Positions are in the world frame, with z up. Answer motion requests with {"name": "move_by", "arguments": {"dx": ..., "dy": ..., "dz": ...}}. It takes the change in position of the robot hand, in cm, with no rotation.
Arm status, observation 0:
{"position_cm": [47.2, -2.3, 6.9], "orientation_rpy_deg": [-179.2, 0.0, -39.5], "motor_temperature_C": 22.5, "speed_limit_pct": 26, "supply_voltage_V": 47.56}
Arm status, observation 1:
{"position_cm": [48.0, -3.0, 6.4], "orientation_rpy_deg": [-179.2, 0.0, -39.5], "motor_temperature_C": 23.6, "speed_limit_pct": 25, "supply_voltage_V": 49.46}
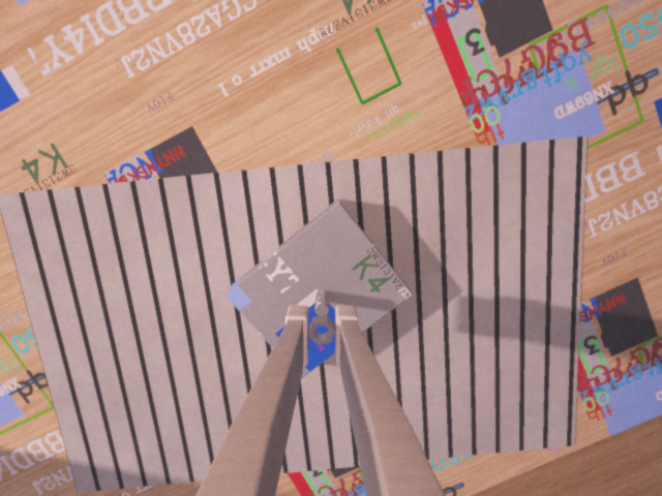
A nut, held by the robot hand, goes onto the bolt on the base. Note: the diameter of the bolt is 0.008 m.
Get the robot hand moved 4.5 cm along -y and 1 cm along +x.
{"name": "move_by", "arguments": {"dx": 1.0, "dy": -4.5, "dz": 0.0}}
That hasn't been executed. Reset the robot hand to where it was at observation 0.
{"name": "move_by", "arguments": {"dx": -0.8, "dy": 0.7, "dz": 0.5}}
